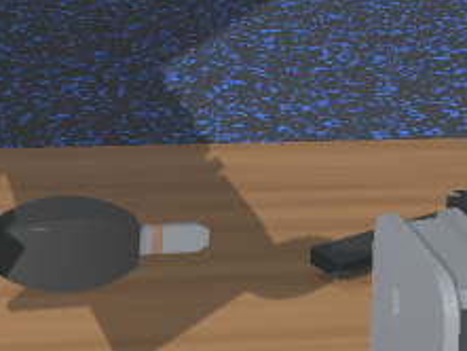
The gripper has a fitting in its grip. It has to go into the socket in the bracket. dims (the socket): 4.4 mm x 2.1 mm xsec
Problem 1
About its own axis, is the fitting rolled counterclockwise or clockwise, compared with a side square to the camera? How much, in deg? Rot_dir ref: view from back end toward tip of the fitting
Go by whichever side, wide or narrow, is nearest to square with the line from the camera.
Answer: Can't tell exactly from this view: probably between 39° clockwise and 4° clockwise. I'd look again from closer, or from another side.
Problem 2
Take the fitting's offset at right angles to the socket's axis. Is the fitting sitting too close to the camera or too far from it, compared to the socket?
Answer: Too close
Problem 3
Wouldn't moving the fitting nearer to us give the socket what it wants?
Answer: No
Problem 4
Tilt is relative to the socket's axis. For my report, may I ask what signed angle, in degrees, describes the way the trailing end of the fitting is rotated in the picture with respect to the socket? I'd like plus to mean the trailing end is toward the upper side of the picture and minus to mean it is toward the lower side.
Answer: +3°
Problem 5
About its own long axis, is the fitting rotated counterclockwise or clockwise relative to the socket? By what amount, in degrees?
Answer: Unclear from this view: somewhere between 27° clockwise and 8° counterclockwise. I'd look again from closer, or from another side.
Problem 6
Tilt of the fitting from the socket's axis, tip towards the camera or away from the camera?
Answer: Away
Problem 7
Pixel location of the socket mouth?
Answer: [396, 302]
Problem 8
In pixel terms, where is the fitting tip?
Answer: [207, 236]
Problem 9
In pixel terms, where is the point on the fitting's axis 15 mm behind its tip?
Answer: [97, 241]
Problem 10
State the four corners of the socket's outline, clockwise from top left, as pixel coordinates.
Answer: [395, 286], [399, 292], [398, 319], [394, 313]
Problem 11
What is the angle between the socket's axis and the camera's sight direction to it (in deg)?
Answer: 72
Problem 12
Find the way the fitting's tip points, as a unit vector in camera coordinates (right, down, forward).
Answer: [0.91, 0.01, 0.41]
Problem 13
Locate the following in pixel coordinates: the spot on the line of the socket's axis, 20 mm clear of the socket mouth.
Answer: [266, 317]
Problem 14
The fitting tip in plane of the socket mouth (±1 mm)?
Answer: No
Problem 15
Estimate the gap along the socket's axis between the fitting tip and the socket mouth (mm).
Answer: 30.1
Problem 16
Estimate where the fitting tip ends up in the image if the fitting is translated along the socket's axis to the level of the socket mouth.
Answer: [416, 216]
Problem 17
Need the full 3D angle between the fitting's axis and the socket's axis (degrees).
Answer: 6
